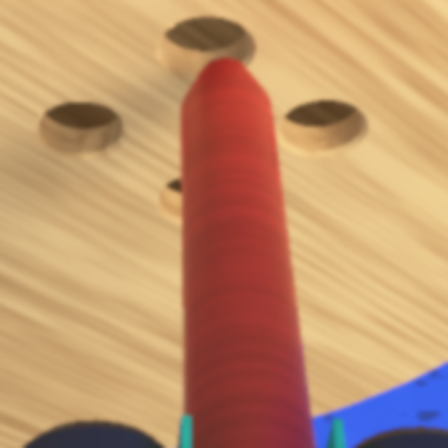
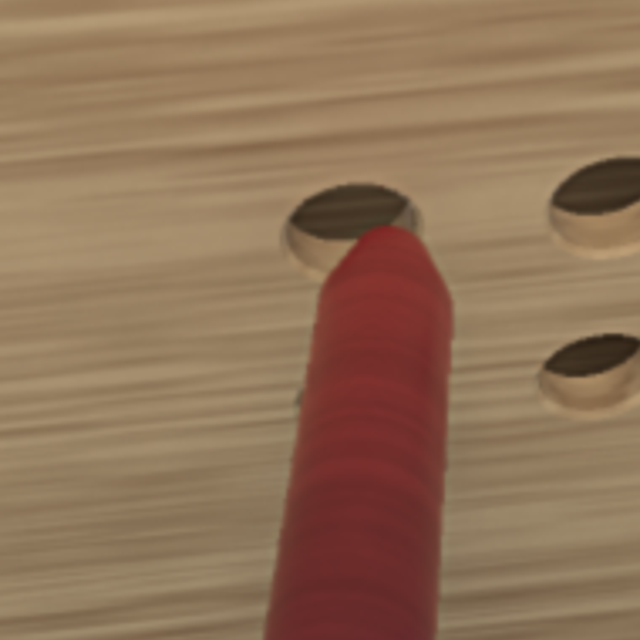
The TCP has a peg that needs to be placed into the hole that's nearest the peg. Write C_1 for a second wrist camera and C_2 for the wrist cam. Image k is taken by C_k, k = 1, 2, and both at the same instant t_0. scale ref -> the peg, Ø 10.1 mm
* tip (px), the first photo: (224, 79)
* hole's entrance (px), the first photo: (205, 50)
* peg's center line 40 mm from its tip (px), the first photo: (243, 364)
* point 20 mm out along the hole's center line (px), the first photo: (211, 203)
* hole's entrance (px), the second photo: (352, 235)
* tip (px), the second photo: (390, 257)
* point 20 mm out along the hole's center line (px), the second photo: (387, 449)
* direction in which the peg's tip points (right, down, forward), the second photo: [0.13, -0.44, 0.89]
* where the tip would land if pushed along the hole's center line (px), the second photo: (385, 229)
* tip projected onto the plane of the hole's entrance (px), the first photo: (223, 59)
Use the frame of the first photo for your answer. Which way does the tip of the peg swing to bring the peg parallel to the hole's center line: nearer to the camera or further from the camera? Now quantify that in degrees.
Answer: nearer, 16°
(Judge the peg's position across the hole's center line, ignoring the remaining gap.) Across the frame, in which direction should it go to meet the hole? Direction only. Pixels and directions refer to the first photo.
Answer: left
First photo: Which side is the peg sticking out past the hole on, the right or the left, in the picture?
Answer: right
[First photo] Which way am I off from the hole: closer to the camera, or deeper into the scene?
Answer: Deeper into the scene.
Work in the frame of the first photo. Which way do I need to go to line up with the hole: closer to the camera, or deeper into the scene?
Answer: Closer to the camera.
